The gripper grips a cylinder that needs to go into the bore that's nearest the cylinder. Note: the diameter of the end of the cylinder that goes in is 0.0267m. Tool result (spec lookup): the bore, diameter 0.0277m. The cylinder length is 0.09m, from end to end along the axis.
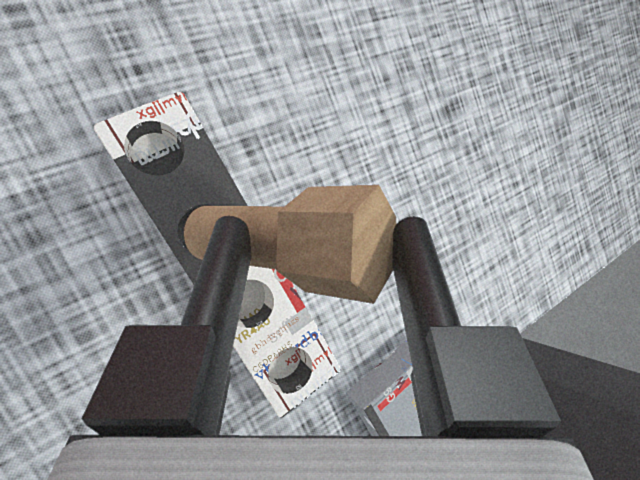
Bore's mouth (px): (205, 230)
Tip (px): (207, 233)
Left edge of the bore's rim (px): (177, 229)
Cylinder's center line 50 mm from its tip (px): (287, 238)
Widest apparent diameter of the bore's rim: 54 px
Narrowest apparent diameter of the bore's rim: 51 px
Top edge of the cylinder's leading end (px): (208, 206)
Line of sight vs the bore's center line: 4 degrees
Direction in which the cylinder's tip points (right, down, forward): [-0.84, -0.06, 0.54]
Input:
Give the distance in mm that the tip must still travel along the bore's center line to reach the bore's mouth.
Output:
Can't tell exactly when looking along the axis: roughly 5 to 25 mm. A side view would settle it.
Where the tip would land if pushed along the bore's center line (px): (205, 233)
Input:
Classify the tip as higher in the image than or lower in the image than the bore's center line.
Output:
Lower
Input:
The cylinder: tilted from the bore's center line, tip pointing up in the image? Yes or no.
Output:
Yes
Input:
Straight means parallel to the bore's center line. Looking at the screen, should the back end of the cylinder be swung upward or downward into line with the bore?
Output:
upward
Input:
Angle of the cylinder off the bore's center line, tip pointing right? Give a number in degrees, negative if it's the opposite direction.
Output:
-35
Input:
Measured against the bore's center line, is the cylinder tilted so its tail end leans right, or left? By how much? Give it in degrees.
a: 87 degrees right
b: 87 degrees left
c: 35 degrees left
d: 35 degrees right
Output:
d
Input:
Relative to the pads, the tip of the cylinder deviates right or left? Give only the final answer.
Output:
Left
